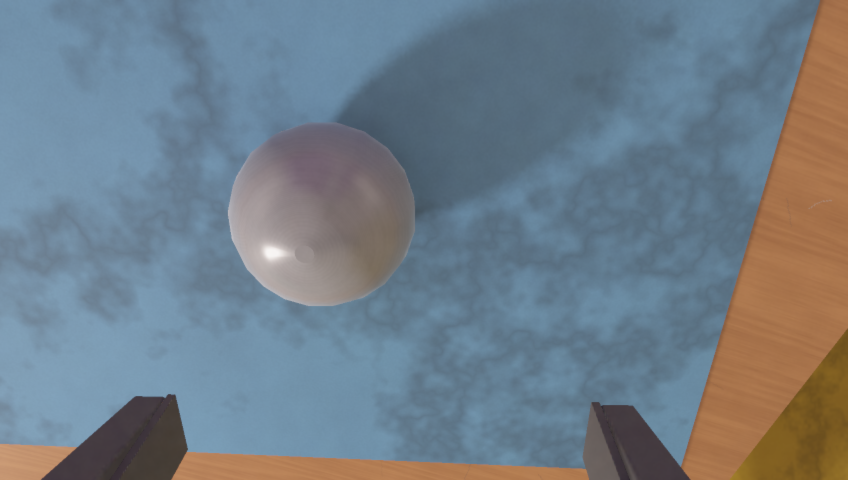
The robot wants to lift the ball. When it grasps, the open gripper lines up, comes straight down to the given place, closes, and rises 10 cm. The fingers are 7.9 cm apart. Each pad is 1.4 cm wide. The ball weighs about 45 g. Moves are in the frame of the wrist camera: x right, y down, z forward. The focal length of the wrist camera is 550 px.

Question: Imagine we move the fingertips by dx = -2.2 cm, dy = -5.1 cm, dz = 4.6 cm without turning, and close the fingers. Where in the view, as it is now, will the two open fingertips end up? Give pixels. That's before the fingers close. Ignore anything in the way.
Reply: (175, 184) and (457, 187)

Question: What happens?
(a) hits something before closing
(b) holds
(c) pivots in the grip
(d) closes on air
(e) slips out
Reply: b
